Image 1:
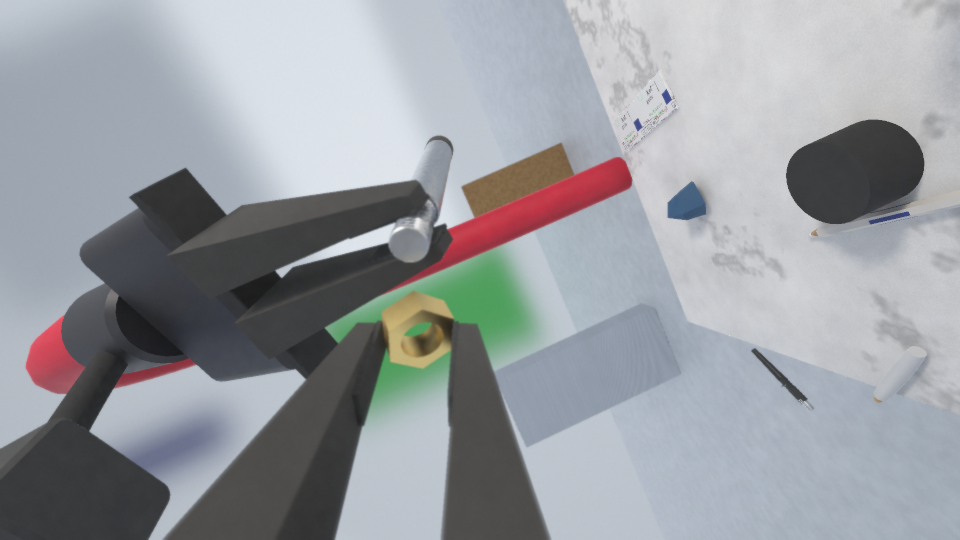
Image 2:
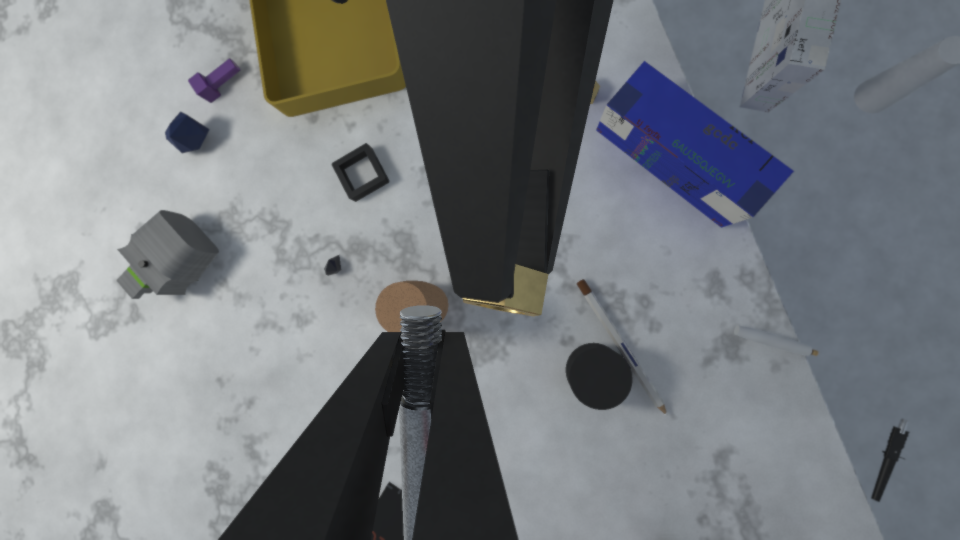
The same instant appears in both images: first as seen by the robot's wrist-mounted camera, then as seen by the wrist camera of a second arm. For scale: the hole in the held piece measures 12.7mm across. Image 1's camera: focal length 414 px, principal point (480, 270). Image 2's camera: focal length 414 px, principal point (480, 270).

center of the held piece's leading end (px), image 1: (413, 320)
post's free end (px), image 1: (408, 245)
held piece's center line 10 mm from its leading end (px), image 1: (422, 339)
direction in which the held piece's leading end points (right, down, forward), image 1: [-0.37, -0.49, 0.79]
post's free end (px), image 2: (420, 310)
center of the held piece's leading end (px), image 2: (500, 308)
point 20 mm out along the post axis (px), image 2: (418, 239)
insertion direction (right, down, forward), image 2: [0.00, 0.98, 0.19]
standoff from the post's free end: 3.6 mm
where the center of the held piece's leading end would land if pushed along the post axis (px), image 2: (499, 322)
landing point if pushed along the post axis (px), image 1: (415, 313)

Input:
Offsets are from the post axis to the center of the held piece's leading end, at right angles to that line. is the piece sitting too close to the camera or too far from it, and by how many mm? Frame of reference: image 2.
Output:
too close to the camera, 11.9 mm

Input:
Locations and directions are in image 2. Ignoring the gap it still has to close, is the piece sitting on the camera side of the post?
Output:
Yes

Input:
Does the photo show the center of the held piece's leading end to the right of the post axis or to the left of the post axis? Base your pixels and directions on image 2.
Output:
right

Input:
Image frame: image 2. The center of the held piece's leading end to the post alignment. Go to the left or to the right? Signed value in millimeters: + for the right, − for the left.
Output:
-21.0

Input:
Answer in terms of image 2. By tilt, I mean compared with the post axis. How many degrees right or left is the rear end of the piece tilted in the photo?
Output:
12° right.

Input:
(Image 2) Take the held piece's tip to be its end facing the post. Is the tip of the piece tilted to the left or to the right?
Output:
The tip is tilted to the left.

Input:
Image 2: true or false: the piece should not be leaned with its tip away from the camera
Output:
false

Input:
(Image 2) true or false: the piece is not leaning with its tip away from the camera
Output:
true
